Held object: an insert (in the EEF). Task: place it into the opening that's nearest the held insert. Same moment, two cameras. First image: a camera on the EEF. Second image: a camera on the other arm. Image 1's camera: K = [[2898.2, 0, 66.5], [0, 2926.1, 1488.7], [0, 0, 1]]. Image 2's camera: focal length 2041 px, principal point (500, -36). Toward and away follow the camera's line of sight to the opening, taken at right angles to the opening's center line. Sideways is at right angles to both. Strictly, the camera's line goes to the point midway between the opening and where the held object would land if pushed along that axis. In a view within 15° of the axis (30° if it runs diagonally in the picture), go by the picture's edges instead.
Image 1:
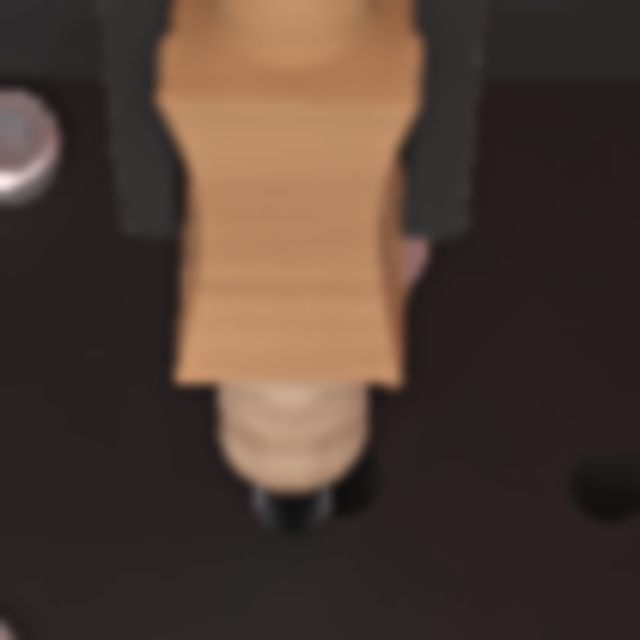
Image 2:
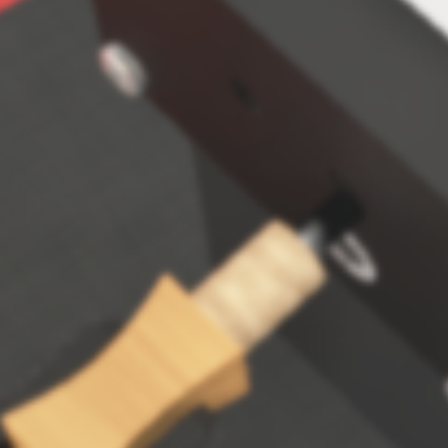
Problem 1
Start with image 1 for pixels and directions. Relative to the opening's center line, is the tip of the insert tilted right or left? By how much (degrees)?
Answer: 0 deg
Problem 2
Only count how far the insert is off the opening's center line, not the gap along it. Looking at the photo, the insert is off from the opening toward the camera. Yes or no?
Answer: Yes
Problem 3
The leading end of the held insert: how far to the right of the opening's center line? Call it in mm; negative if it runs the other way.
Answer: -3
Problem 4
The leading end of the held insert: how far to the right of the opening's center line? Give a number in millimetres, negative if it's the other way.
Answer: -3
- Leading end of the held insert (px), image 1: (293, 503)
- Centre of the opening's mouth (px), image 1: (341, 480)
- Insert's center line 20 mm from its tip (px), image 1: (293, 292)
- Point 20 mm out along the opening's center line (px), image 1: (347, 268)
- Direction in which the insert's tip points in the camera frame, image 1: [0.08, 0.21, 0.97]
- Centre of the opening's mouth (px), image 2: (344, 187)
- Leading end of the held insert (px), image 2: (352, 202)
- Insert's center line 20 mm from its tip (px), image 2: (212, 329)
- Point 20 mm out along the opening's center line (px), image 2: (206, 311)
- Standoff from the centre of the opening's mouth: 1 mm
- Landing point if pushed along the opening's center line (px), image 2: (361, 194)
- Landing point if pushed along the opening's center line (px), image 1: (293, 516)
